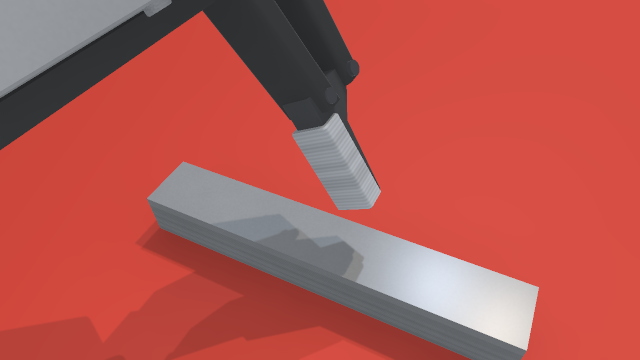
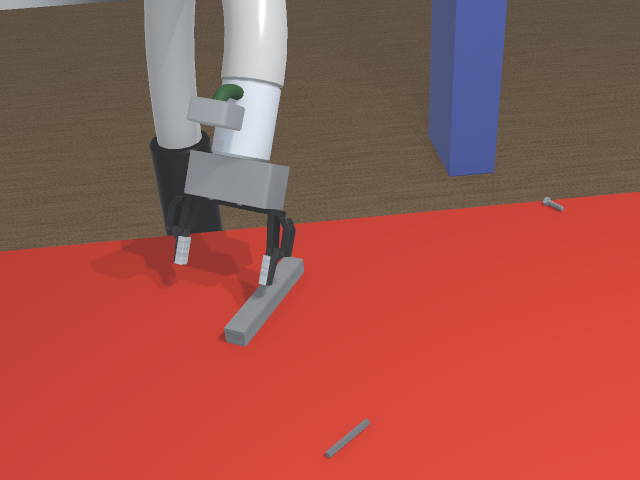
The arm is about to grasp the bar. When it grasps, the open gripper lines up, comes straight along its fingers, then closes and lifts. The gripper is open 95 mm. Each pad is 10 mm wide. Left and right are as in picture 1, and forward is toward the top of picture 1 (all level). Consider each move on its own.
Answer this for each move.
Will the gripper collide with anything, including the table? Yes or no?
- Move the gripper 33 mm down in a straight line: Yes
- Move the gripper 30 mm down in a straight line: Yes
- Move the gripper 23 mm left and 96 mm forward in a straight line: No
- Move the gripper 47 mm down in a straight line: Yes
